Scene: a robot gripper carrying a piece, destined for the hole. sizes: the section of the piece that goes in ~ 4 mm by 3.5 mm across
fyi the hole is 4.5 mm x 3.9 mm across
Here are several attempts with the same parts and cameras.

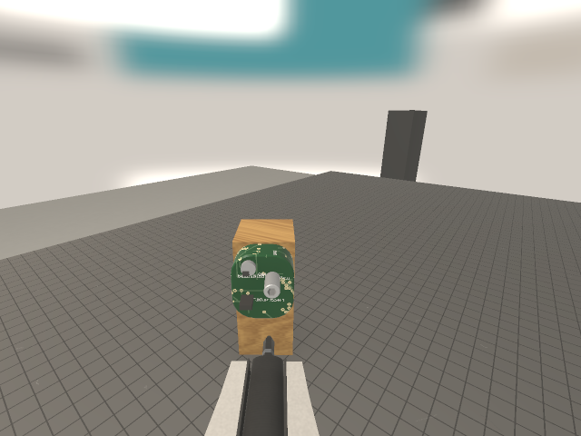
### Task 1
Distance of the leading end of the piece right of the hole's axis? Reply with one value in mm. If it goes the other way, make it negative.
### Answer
0.0
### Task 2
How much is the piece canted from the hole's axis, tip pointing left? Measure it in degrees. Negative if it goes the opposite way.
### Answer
0.0
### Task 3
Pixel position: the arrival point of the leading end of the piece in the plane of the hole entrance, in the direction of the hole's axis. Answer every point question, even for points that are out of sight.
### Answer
[271, 292]

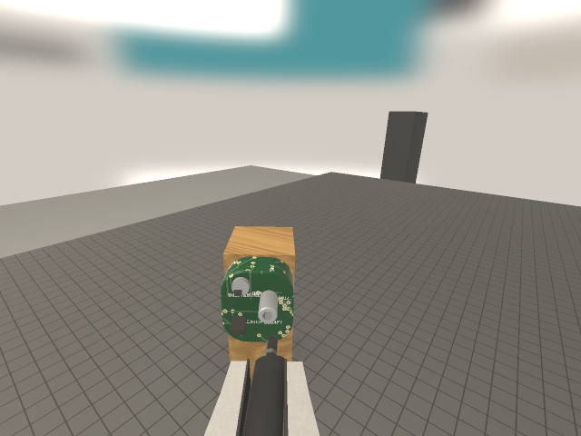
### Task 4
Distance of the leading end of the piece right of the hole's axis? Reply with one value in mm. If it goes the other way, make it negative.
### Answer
2.4
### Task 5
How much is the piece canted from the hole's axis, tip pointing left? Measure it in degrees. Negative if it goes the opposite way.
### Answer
-2.6
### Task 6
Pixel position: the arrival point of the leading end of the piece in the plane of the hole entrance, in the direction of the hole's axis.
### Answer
[273, 319]

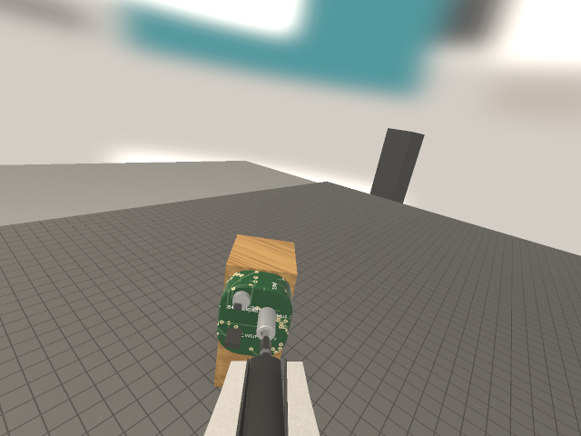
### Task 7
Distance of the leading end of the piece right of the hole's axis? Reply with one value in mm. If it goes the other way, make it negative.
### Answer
0.2
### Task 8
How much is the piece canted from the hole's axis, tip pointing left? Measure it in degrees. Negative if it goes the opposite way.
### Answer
2.5
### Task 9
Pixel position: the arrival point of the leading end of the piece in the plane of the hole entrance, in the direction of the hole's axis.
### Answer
[266, 323]

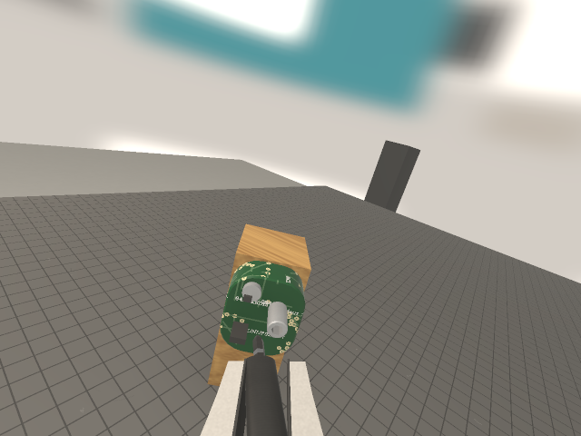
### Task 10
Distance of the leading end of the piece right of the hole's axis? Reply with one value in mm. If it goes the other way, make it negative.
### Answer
-7.0
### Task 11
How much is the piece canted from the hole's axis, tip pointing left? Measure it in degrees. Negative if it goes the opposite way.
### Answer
8.8
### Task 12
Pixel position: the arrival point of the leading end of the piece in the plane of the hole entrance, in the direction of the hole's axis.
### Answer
[257, 336]

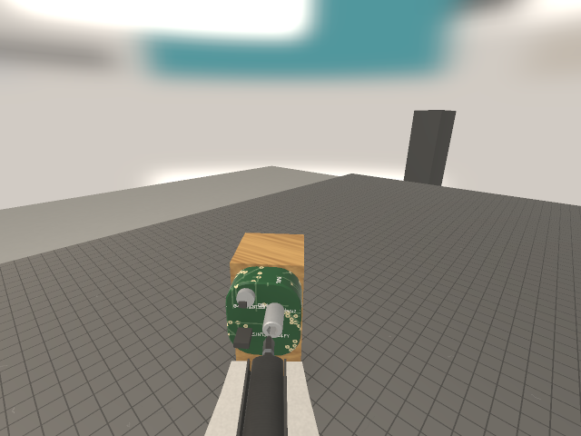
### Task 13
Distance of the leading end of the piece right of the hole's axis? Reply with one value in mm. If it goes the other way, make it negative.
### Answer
-0.7
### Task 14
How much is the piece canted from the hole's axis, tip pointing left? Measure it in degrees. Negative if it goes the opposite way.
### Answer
4.1
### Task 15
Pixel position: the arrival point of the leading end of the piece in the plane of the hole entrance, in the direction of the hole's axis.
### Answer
[270, 332]

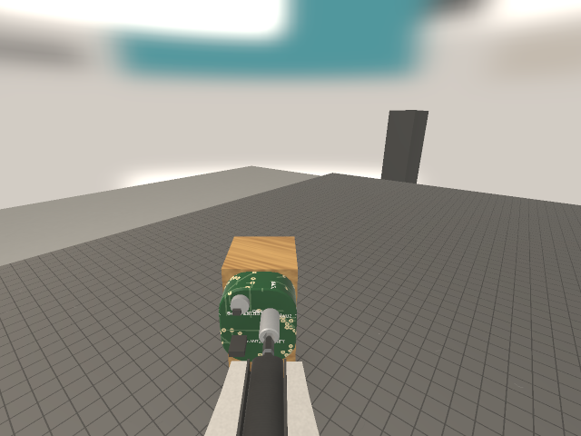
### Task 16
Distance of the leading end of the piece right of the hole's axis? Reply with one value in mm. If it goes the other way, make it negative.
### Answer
0.0
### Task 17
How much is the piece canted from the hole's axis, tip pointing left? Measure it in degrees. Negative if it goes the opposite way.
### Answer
0.1
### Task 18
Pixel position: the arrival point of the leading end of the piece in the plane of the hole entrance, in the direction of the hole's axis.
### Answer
[269, 337]

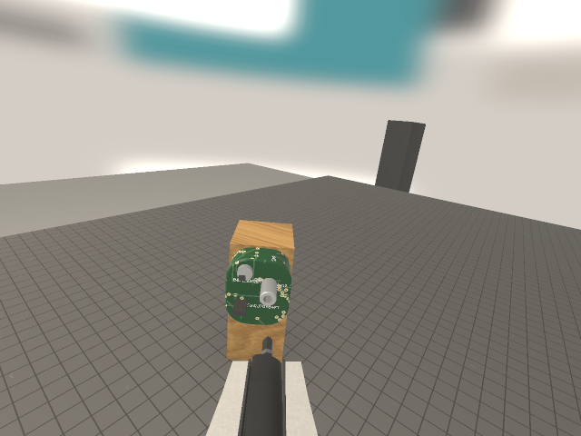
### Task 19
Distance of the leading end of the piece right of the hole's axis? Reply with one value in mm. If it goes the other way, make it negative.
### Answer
1.2
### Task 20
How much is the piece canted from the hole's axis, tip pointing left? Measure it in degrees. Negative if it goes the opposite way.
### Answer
0.7
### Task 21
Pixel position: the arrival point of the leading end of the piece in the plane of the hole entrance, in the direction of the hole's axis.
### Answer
[270, 299]

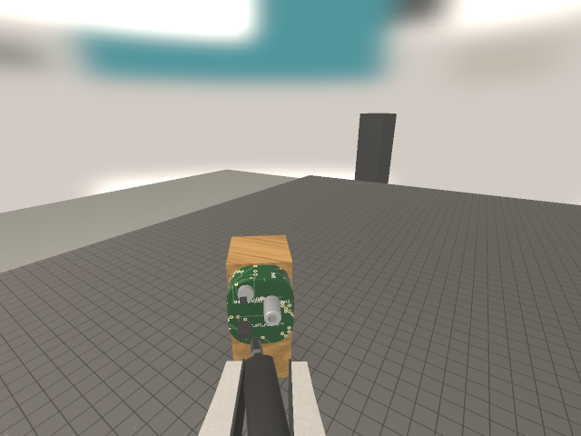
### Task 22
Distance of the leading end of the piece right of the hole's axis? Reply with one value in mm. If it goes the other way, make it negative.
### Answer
-7.5
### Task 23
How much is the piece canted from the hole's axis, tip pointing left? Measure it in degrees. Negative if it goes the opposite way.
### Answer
6.0
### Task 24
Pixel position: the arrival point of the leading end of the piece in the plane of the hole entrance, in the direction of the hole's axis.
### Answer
[255, 308]
